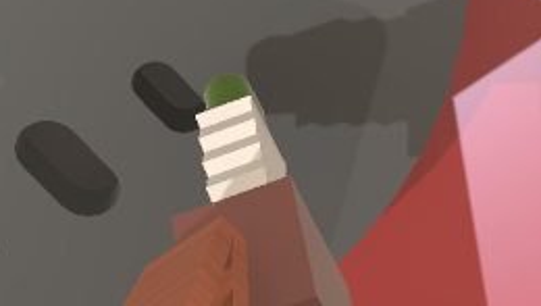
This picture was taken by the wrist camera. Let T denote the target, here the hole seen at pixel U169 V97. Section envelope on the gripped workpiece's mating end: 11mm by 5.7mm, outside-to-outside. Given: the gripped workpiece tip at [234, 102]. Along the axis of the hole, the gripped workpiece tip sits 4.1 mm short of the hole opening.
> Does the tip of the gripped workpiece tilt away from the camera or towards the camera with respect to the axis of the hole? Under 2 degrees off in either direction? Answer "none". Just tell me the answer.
towards
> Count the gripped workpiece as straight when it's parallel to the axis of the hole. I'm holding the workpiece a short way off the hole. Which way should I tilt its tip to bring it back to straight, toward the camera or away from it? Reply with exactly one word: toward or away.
away
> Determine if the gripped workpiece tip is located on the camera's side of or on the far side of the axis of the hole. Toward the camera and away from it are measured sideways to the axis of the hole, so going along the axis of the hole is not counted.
camera's side
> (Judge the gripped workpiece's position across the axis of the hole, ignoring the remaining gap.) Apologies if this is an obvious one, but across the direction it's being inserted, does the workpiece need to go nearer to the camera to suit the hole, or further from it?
further
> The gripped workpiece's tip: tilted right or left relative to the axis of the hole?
left
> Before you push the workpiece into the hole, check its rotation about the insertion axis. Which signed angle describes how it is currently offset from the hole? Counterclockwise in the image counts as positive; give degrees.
-18°
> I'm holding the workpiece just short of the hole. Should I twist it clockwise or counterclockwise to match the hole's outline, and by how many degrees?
Counterclockwise, 18 degrees.
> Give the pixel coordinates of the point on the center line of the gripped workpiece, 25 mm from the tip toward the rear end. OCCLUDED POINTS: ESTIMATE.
[267, 275]
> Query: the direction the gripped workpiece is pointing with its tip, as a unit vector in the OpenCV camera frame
[-0.16, -0.55, 0.82]
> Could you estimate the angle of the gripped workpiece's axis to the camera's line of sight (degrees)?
47 degrees
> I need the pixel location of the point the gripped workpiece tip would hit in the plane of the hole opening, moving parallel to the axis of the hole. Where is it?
[235, 84]
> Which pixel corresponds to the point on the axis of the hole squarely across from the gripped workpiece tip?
[167, 116]
